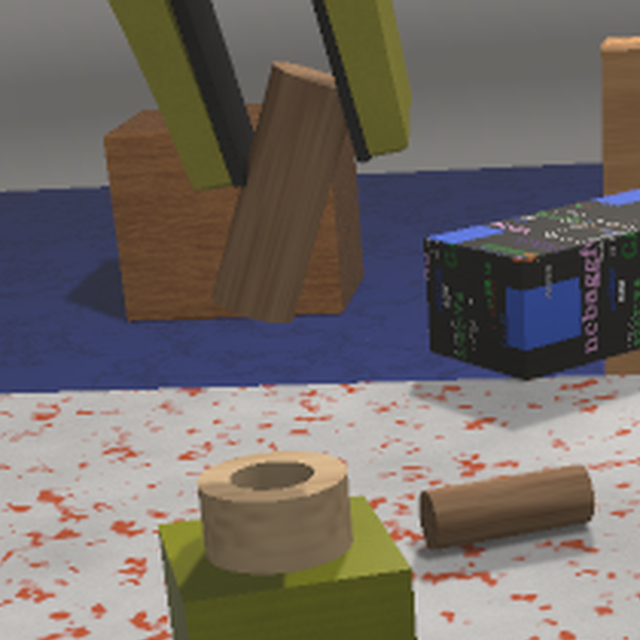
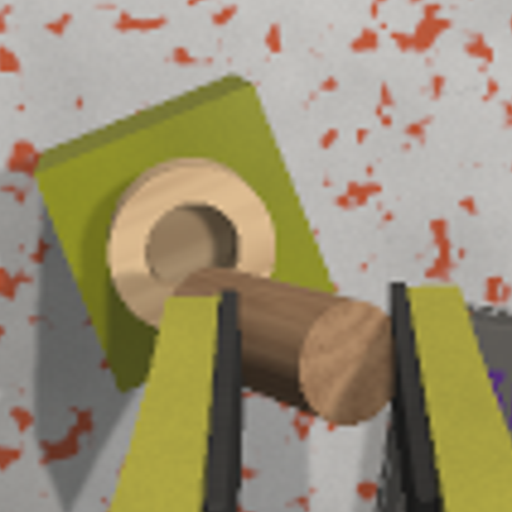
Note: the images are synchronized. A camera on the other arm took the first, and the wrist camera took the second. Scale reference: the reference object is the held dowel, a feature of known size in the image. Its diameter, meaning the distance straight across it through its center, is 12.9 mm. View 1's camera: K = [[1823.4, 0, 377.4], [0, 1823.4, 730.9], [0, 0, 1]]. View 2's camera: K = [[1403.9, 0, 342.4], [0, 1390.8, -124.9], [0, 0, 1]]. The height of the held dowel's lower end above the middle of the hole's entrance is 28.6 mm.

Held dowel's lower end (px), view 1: (252, 307)
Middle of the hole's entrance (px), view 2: (193, 250)
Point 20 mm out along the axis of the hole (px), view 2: (202, 275)
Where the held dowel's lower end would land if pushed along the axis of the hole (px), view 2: (196, 275)
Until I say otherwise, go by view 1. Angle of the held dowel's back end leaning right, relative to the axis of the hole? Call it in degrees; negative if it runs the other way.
+21
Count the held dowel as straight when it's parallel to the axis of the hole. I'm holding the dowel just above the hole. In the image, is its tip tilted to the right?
No
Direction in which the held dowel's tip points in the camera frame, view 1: [-0.29, 0.85, 0.44]
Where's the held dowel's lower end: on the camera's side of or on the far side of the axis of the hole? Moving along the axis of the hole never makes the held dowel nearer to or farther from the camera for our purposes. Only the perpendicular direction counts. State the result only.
Camera's side
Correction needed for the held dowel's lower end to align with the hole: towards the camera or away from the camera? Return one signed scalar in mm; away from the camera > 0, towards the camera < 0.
+3.8
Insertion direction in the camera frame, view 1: [0.07, 0.89, 0.46]
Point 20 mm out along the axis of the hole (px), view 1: (259, 355)
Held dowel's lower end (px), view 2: (211, 318)
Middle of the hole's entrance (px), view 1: (272, 475)
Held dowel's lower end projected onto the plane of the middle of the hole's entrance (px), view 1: (270, 483)
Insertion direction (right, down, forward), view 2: [-0.17, 0.09, 0.98]
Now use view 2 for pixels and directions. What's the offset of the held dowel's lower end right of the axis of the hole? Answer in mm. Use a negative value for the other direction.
+0.6
